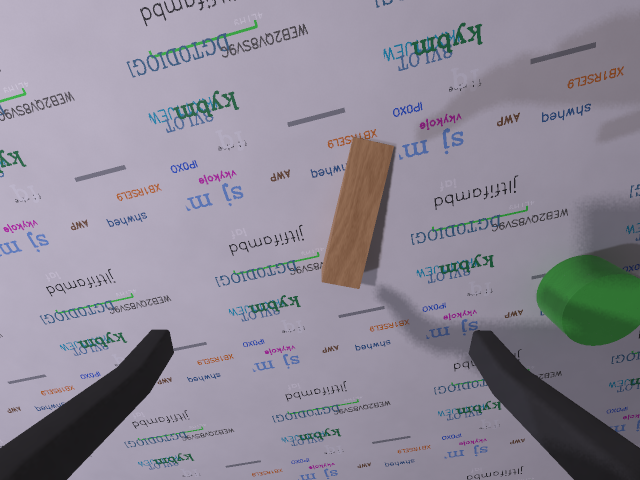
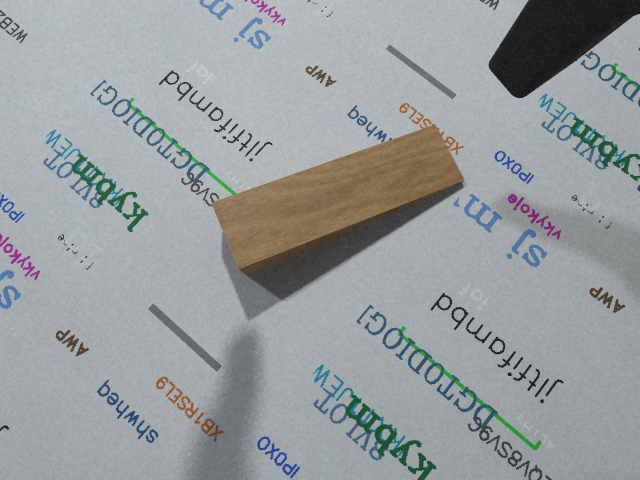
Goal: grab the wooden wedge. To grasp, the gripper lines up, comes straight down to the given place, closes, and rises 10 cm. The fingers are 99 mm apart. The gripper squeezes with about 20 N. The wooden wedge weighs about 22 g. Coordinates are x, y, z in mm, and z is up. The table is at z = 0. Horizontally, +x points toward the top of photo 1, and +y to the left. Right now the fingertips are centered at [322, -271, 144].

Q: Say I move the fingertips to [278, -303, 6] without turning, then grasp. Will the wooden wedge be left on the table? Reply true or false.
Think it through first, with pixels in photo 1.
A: Open fingertips: [298, 269] and [427, 269]
Their height above the table: 6 mm
Way in: clear.
The fingers overlap it by 16 mm from their tips.
Width at the pads: 27 mm
Once gripped, the pads press on it head-on.
Weight: about 22 g
Center of mass: [351, 231], 34 mm horizontally from the middle of where it's gripped
The pads can hold that.
Answer: false
